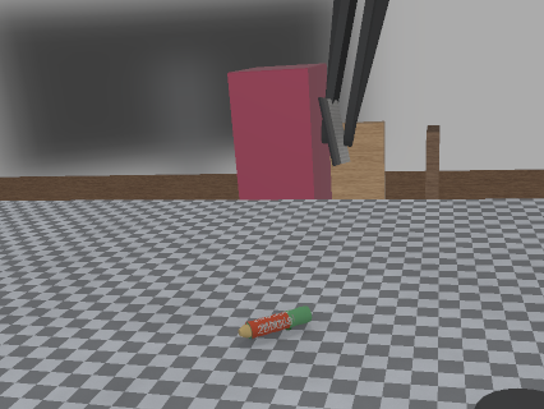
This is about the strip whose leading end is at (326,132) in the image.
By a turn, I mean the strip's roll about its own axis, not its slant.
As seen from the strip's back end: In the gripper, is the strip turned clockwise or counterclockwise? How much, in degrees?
Clockwise, 20.2°
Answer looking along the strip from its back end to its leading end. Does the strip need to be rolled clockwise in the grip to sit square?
No
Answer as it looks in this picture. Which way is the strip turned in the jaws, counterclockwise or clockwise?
Counterclockwise
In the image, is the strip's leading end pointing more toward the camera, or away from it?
Toward
